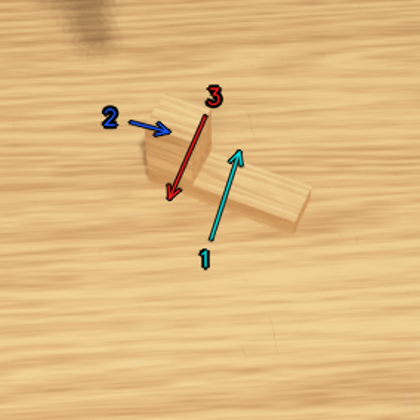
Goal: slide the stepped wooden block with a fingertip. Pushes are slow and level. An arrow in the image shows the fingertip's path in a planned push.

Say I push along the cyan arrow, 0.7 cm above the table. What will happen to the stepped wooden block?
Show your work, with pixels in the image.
The push goes from (211, 239) to (239, 152).
In the image, it goes mostly up.
The center of mass is at (204, 162). Projected to the push's height, it's at (204, 175).
The push's line passes right of the center of mass.
Pushing up, right of the center of mass, turns it counterclockwise.
Answer: It slides, and turns counterclockwise by about 65° (seen from above).
